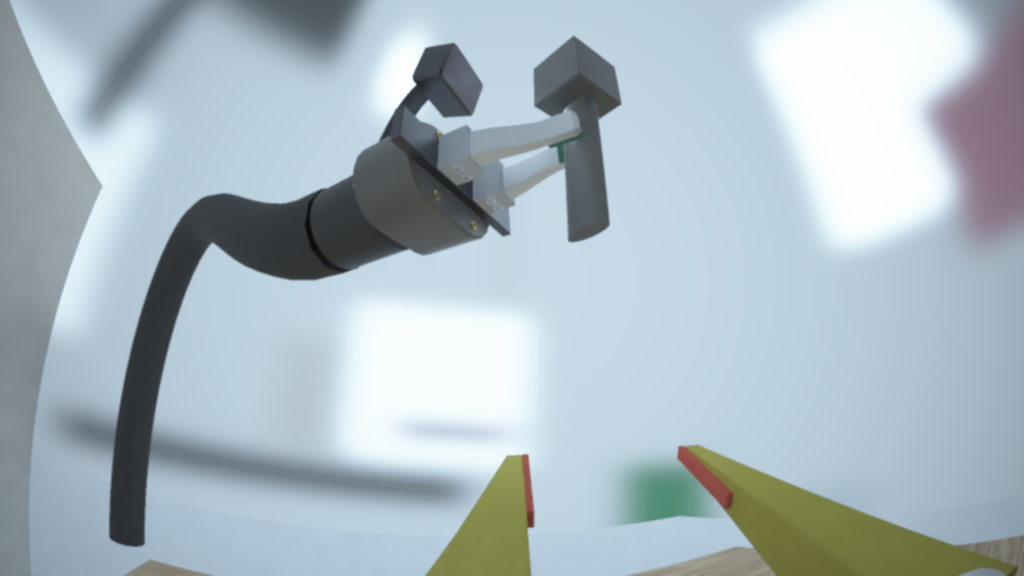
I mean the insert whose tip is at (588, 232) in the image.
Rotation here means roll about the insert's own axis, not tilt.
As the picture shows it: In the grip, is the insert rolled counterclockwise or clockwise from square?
Counterclockwise
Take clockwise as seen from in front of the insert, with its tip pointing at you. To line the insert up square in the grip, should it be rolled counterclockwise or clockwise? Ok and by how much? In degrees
Clockwise, 25 degrees
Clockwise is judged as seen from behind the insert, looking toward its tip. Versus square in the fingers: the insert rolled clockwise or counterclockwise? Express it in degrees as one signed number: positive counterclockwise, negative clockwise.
-25
